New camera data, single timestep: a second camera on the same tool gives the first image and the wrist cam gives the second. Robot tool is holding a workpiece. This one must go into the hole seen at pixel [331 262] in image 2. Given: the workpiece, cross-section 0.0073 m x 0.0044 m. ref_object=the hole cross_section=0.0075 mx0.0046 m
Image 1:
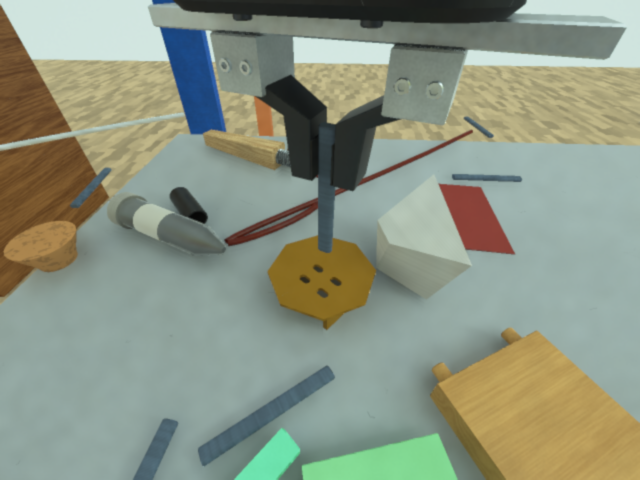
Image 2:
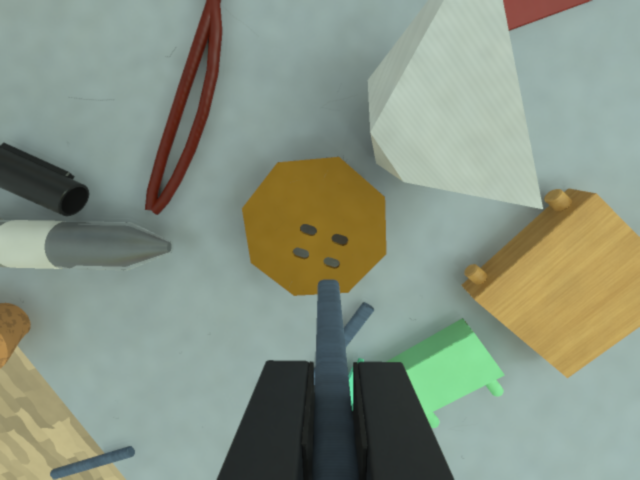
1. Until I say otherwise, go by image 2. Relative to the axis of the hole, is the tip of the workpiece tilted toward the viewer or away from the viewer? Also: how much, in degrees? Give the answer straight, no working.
3.6° toward

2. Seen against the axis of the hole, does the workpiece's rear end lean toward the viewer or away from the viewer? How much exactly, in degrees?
3.6° away

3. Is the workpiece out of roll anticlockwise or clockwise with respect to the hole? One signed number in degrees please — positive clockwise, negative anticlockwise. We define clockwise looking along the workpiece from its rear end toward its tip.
-18.8

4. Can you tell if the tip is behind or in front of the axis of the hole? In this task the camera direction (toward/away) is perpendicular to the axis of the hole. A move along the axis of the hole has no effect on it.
In front

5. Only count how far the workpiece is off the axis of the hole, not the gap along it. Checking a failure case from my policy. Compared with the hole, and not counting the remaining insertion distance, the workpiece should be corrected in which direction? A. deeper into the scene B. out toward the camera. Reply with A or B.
A

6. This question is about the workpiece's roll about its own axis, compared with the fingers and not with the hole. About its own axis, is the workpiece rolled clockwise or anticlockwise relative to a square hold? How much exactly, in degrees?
0.0°

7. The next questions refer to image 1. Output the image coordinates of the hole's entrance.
(322, 292)

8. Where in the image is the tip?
(324, 249)

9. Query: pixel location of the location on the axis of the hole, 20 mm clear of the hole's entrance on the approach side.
(323, 268)

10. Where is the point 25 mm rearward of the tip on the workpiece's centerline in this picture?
(326, 211)

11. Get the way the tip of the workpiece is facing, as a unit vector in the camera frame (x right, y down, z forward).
[0.00, 0.71, 0.70]

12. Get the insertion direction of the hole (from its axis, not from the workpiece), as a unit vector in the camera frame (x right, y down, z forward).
[0.00, 0.76, 0.65]

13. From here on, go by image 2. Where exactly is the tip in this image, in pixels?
(328, 284)

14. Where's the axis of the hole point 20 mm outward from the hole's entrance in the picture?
(331, 283)

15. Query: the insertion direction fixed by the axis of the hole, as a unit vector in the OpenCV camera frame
[0.05, -0.28, 0.96]

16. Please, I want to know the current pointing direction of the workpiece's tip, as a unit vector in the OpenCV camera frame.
[0.02, -0.34, 0.94]

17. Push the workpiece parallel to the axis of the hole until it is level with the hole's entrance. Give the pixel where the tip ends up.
(328, 253)

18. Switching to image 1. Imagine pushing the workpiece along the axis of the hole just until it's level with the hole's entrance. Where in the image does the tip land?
(323, 286)
